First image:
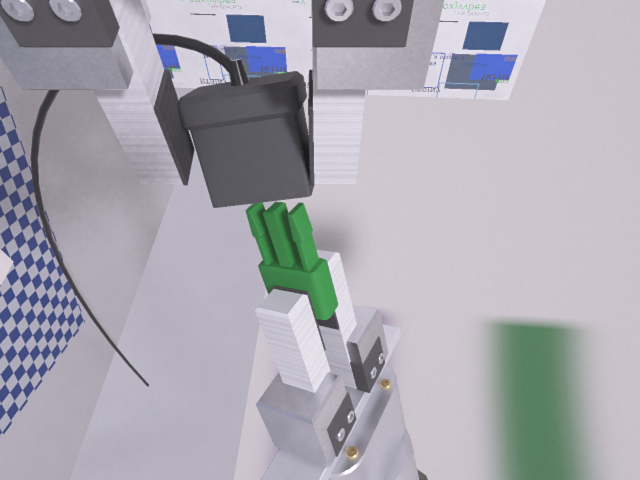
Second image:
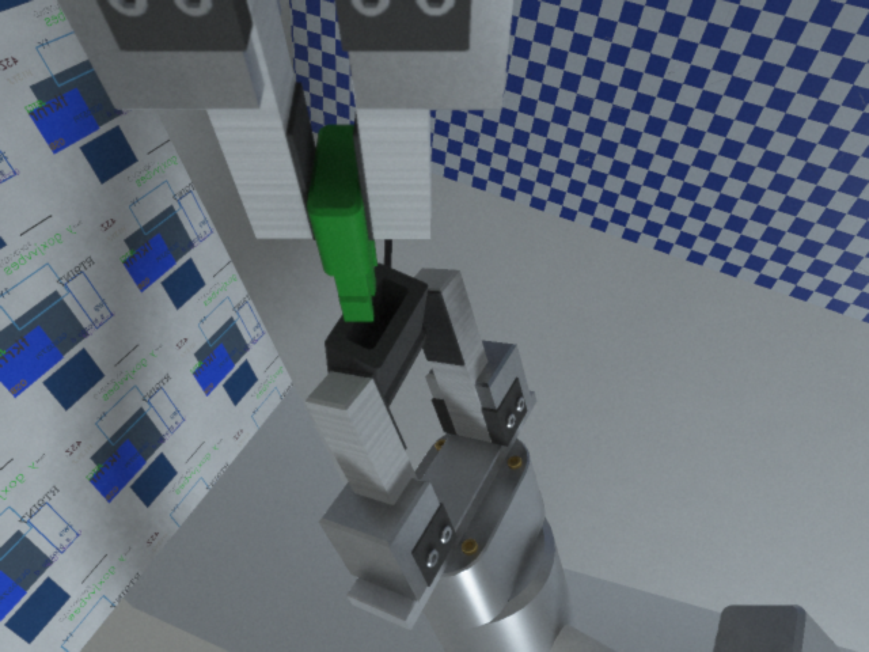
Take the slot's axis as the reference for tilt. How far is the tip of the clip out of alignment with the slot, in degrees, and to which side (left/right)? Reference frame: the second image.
6 degrees, right

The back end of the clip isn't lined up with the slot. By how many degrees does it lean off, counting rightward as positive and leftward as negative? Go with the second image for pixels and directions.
-6°

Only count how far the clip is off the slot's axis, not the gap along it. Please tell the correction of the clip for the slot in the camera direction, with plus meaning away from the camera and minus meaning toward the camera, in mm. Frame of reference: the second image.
-2.3 mm

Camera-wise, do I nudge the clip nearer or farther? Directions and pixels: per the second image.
nearer

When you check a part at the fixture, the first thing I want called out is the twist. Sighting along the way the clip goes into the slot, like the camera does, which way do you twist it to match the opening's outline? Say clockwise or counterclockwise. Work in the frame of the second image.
clockwise

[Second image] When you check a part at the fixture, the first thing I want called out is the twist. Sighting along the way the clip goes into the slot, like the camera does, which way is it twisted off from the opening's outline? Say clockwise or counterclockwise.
counterclockwise

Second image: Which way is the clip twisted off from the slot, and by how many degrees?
Counterclockwise, 24°

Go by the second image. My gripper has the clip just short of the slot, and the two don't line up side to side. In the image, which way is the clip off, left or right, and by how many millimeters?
Left, 4.3 mm
